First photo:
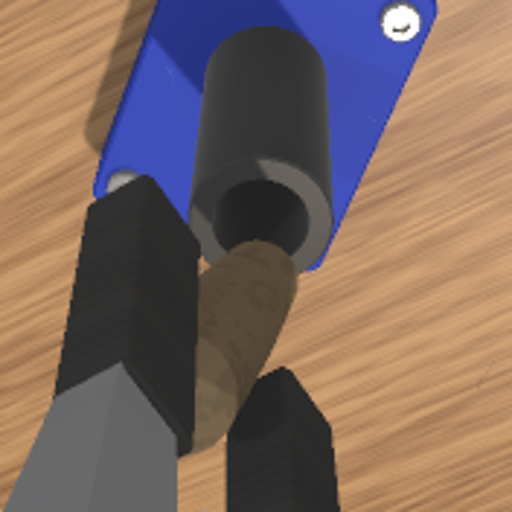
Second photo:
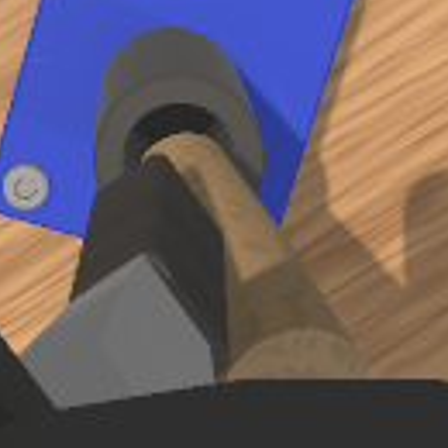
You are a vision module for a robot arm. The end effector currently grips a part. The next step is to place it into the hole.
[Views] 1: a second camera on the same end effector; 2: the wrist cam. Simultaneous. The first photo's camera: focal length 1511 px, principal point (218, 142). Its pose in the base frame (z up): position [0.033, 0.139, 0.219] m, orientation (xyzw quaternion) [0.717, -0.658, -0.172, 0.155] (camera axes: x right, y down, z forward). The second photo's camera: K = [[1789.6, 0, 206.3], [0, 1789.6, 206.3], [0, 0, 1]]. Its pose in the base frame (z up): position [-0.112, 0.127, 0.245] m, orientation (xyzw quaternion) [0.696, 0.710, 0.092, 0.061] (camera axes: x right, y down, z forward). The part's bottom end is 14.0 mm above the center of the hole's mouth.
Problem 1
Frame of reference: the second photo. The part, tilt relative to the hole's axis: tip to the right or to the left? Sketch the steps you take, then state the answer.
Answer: Tip at (182, 176)
30 mm back along its center line: (252, 313)
If it were straight, that would be at (191, 239)
The difference has a component of 62.1 px to the right
At about 10.35 px/mm, that's 62.1 / 10.35 = 6.0 mm
Its tail end leans asin(6.0 / 30) = 12° that way, so its tip points to the left
Answer: left

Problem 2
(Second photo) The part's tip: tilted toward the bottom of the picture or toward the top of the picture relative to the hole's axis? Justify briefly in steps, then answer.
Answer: Tip at (182, 176)
30 mm back along its center line: (252, 313)
If it were straight, that would be at (191, 239)
The difference has a component of 79.3 px toward the bottom of the picture
At about 10.03 px/mm, that's 79.3 / 10.03 = 7.9 mm
Its tail end leans asin(7.9 / 30) = 15° that way, so its tip points toward the top of the picture
Answer: up
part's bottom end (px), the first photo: (258, 280)
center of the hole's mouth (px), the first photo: (260, 222)
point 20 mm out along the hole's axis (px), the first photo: (257, 299)
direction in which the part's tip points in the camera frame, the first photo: [0.23, -0.18, 0.96]
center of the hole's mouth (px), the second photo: (179, 159)
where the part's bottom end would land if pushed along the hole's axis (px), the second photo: (179, 153)
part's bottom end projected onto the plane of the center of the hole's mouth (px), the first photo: (260, 227)
